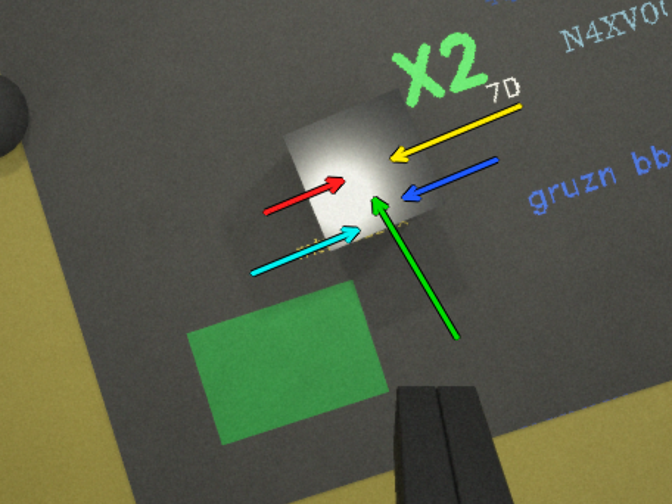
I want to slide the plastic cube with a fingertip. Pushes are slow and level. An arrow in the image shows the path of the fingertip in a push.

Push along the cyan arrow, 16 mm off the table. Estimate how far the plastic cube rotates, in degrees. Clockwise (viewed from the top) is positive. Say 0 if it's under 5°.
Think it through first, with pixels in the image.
The push goes from (252, 273) to (356, 230).
In the image, it goes mostly right.
The center of mass is at (361, 172).
The push's line passes below the center of mass.
Pushing right, below the center of mass, turns it counterclockwise.
Answer: -31
